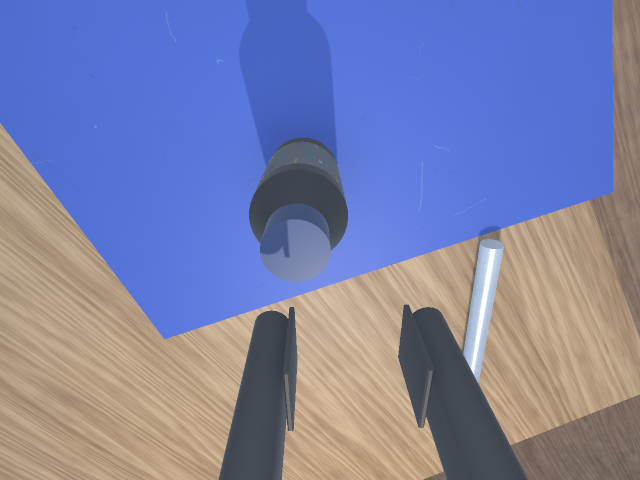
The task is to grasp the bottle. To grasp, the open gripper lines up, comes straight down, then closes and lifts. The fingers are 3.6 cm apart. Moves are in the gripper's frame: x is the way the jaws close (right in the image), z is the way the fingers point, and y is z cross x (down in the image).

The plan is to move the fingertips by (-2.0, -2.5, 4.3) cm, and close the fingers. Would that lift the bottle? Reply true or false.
true
